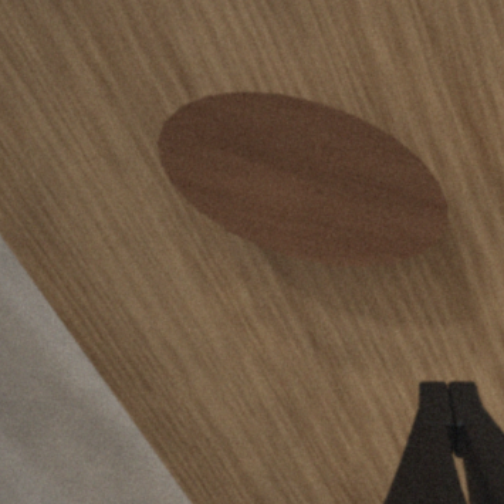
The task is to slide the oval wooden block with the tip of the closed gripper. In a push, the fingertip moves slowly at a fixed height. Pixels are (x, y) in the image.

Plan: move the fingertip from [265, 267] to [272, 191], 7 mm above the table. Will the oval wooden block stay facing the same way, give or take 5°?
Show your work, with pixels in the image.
In the image, it goes mostly up.
The center of mass is at [314, 184]. Projected to the push's height, it's at [319, 183].
The push's line passes left of the center of mass.
Pushing up, left of the center of mass, turns it clockwise.
Answer: No.
